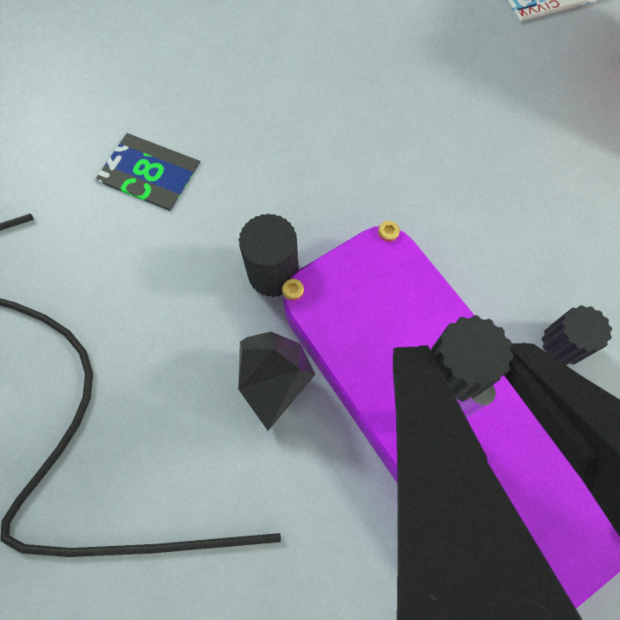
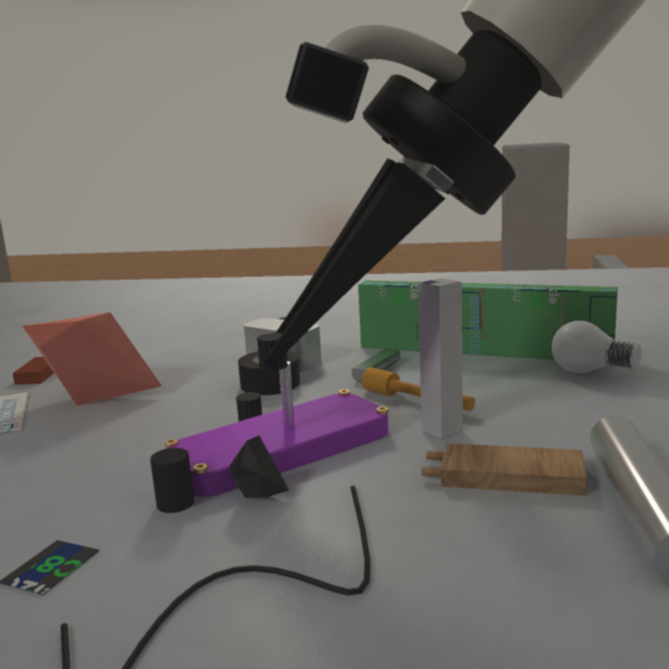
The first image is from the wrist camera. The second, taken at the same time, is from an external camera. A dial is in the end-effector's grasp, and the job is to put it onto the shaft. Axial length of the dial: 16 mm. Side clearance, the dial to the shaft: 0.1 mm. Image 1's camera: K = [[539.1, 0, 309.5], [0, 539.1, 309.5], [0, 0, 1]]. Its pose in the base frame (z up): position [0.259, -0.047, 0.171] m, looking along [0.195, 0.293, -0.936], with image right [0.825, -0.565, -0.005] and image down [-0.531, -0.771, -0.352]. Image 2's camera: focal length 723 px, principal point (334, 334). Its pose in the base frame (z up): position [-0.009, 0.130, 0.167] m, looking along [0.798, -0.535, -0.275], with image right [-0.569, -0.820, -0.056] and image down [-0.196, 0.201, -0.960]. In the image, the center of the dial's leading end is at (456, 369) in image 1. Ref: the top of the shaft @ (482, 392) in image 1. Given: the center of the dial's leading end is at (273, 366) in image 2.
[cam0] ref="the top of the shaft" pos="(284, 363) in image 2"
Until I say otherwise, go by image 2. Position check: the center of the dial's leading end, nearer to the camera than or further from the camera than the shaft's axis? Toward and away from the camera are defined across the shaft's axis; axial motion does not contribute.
nearer

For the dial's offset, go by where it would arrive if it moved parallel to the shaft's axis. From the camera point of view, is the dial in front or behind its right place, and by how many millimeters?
In front, 5.0 mm
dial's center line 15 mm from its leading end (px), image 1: (474, 351)
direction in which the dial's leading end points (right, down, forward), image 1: [0.00, 0.35, 0.94]
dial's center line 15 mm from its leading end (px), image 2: (271, 338)
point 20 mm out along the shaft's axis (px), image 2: (281, 326)
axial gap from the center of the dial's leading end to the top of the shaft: 0.2 mm
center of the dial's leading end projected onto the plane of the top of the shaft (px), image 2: (273, 366)
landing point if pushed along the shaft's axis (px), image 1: (456, 369)
